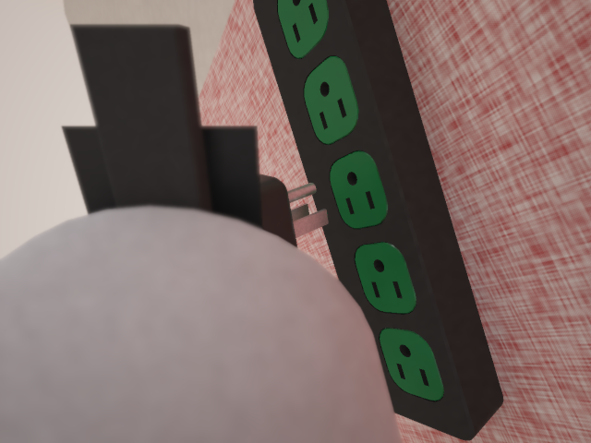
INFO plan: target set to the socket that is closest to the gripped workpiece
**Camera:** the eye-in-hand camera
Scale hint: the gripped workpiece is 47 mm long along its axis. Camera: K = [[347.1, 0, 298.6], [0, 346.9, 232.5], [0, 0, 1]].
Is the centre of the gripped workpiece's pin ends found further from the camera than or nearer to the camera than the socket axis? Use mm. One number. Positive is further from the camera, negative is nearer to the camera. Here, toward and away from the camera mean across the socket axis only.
5.6
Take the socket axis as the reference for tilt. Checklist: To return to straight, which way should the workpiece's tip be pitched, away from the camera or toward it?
The tip should be pitched 4° away from the camera.
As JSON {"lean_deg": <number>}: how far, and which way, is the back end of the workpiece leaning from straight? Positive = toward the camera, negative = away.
{"lean_deg": -4}
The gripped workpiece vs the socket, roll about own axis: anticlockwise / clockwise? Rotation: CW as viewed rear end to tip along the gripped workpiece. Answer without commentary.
clockwise
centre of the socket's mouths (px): [356, 191]
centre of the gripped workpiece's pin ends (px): [315, 201]
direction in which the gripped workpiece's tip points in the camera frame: [0.80, -0.35, 0.48]
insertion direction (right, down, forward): [0.79, -0.28, 0.55]
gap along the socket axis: 18.1 mm
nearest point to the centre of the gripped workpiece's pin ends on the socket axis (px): [324, 201]
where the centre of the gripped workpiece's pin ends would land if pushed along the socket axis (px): [346, 192]
